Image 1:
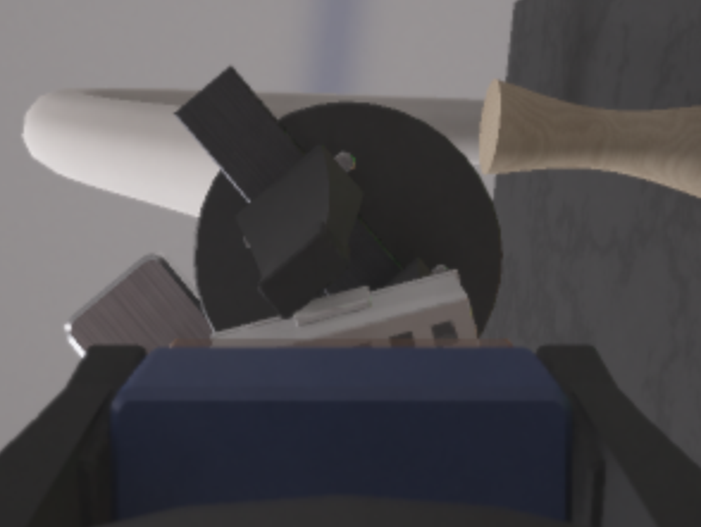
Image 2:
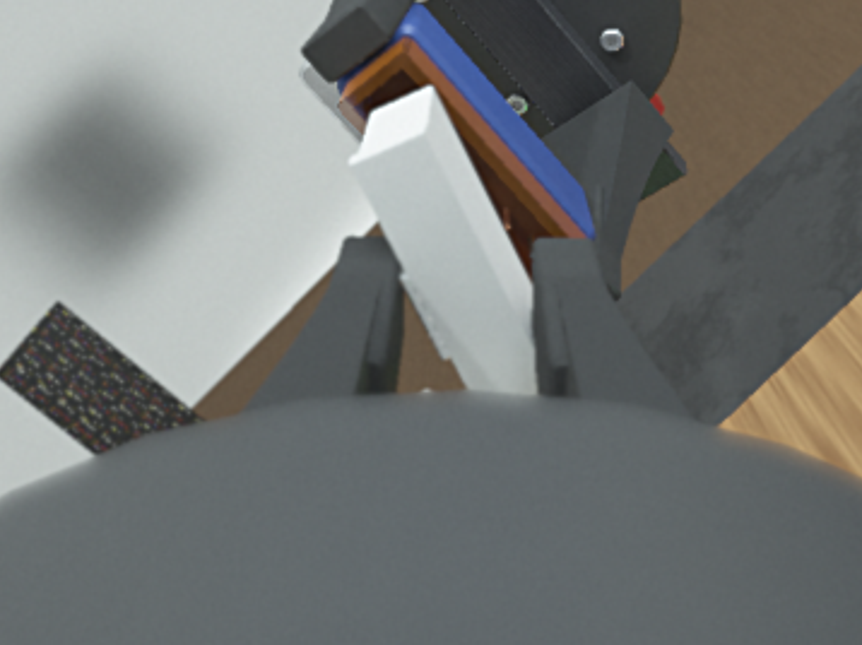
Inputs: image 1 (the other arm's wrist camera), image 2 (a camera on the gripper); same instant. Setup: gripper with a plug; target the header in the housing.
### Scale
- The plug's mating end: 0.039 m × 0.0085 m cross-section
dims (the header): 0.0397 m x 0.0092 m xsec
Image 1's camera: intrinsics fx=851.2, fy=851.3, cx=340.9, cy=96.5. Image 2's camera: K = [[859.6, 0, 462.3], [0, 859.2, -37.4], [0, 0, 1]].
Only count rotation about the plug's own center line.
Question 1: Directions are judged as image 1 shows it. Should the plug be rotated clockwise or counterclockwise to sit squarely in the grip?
counterclockwise
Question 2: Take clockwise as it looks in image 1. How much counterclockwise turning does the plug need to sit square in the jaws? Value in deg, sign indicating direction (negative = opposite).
26
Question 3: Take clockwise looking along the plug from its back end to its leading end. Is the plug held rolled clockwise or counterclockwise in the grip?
counterclockwise
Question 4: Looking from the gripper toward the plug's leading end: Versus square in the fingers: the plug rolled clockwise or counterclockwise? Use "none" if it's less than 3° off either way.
counterclockwise
